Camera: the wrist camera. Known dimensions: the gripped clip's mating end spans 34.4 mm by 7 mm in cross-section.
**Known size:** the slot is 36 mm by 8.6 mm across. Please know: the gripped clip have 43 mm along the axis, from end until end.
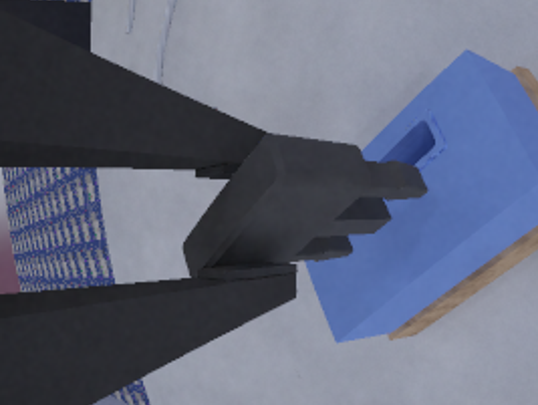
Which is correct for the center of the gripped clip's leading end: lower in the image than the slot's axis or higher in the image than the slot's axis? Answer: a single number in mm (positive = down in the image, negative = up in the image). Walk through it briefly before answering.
Leading end at [378, 213], slot at [385, 173]
Gap along the axis ≈ 8.2 mm
Pushed straight in, it lands at [401, 215]
Its miss has a component of 39.3 px down in the image
Scale that way ≈ 3.95 px/mm
Offset = 39.3 / 3.95 = 9.9 mm
=> +9.9
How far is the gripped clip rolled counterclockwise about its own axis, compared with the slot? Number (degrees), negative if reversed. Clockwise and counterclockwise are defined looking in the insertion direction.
-3
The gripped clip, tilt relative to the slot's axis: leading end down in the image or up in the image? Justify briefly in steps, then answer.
Leading end at [378, 213]
30 mm back along its center line: [279, 214]
If it were straight, that would be at [274, 206]
The difference has a component of 7.0 px down in the image
At about 5.15 px/mm, that's 7.0 / 5.15 = 1.4 mm
Its tail end leans asin(1.4 / 30) = 3° that way, so its leading end points up in the image
=> Up
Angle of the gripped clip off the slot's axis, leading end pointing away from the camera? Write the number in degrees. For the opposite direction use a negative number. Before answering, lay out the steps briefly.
If it were straight, the gripped clip would be seen about 46° from end-on
It's seen about 42° from end-on
Its tail end leans 46 - 42 = 4° towards the camera, so its leading end points away from the camera
=> +4
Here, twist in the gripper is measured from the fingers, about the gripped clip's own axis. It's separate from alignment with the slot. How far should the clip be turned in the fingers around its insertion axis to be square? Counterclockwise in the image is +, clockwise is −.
-29°
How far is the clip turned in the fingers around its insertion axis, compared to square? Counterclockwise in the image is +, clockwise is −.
29°
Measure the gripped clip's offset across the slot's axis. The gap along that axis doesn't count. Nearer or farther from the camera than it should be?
nearer
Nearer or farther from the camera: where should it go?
farther
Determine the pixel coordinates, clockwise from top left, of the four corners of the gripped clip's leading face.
[336, 233], [416, 164], [428, 191], [346, 257]
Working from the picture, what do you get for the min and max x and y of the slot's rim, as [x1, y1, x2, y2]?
[341, 117, 437, 225]
